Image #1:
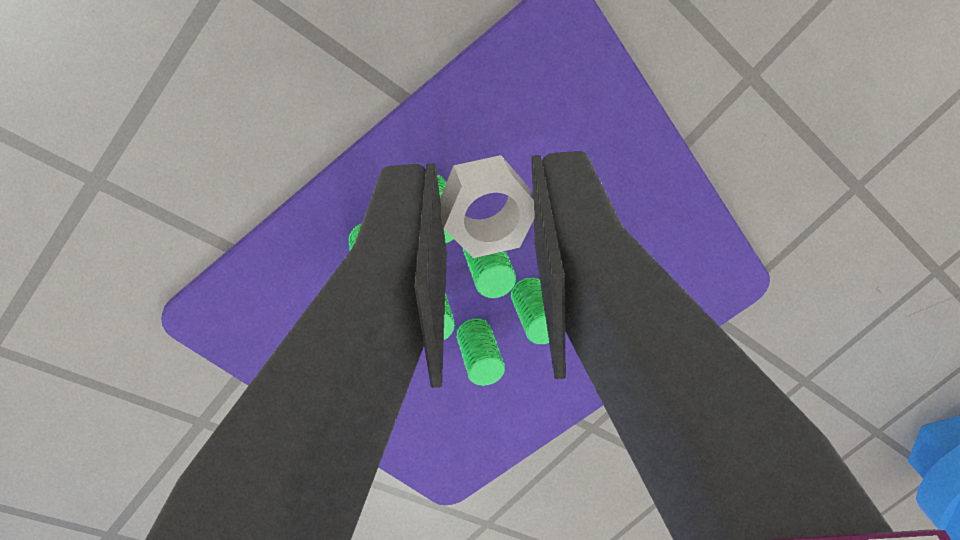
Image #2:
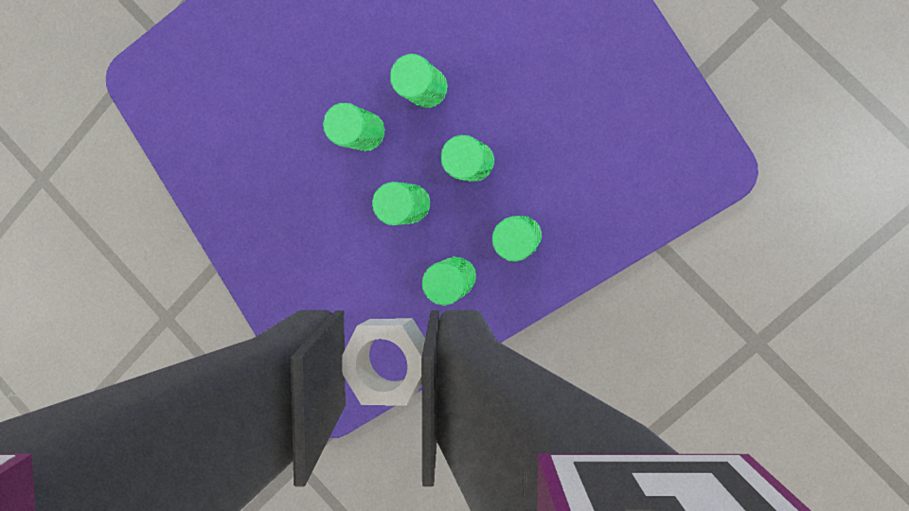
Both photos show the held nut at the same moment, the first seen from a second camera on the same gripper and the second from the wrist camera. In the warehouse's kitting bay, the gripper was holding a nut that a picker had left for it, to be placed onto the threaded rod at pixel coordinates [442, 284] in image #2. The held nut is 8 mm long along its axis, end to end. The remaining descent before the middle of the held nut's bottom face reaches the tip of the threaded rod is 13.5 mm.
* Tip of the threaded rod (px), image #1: (440, 226)
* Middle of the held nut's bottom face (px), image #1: (482, 195)
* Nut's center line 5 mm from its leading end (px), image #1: (487, 208)
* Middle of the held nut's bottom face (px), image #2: (393, 356)
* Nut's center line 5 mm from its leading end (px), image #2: (386, 361)
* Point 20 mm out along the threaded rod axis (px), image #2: (421, 295)
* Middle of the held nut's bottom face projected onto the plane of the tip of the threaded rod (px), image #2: (410, 343)
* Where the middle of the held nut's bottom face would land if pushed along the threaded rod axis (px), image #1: (468, 165)
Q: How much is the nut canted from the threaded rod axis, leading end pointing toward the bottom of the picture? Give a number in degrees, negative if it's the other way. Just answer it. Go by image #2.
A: 0.0
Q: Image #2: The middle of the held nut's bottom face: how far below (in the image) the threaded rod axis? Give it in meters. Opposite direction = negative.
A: 0.014
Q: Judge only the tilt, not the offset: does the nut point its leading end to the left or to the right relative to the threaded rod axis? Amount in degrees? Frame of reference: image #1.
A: 0.0 deg
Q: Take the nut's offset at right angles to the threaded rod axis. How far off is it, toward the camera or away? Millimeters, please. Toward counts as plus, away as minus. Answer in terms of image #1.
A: +12 mm
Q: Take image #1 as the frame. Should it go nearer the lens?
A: No
